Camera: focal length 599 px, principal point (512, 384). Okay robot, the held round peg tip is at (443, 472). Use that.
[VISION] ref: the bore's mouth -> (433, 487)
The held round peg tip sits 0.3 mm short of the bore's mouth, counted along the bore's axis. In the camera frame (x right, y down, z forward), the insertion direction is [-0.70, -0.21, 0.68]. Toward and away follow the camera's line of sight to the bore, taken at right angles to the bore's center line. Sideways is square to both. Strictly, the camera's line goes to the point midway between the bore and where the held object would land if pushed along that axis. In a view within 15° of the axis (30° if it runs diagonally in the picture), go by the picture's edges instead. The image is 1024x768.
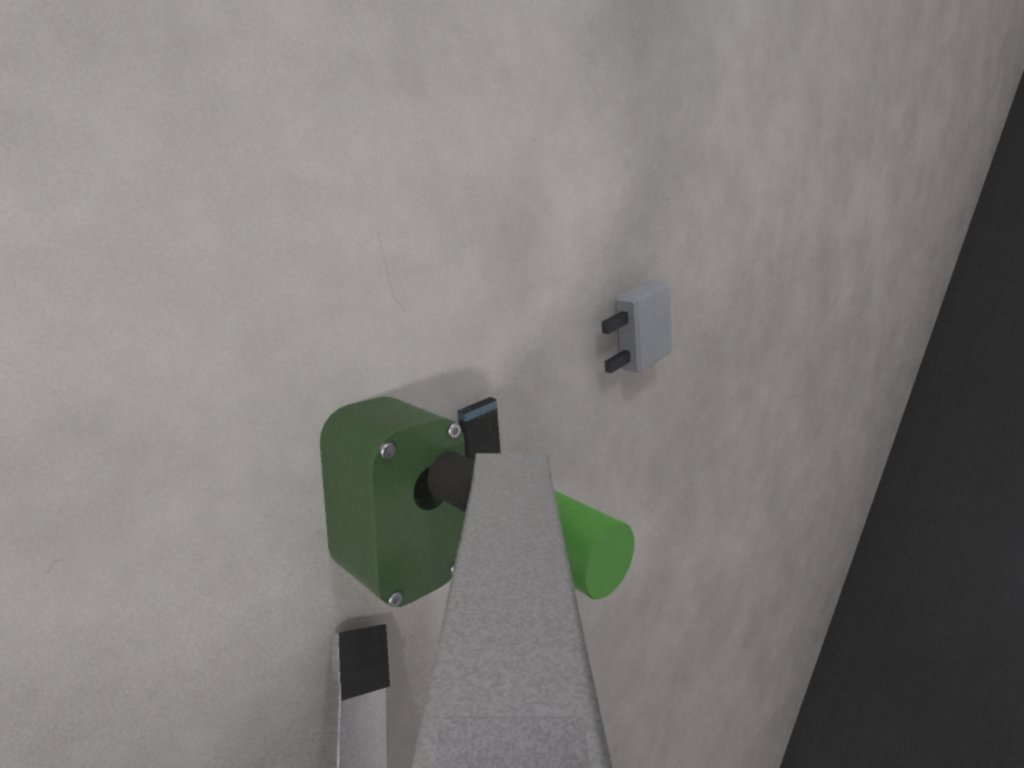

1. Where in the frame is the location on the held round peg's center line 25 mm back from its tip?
(490, 497)

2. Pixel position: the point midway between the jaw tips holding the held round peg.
(512, 498)

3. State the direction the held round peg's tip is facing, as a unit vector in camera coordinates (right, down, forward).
[-0.68, -0.22, 0.69]

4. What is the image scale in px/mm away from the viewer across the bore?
2.1

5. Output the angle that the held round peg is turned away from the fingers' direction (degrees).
43

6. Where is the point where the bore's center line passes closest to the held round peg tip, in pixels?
(433, 487)

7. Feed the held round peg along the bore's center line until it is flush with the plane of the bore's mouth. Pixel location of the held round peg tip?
(443, 472)

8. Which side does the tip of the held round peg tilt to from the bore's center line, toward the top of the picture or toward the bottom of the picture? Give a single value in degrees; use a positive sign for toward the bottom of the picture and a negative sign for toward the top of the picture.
-1

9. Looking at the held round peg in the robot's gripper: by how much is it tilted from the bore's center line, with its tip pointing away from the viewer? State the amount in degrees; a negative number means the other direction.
1

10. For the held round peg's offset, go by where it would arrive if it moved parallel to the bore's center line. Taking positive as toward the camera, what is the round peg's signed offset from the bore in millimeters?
-0.9 mm

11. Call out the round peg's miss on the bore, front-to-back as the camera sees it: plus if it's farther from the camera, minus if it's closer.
+0.9 mm

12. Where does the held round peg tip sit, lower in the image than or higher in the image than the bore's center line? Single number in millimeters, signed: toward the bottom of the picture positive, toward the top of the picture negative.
-6.1

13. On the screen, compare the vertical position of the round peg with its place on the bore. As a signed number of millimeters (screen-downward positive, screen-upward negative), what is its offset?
-6.1 mm
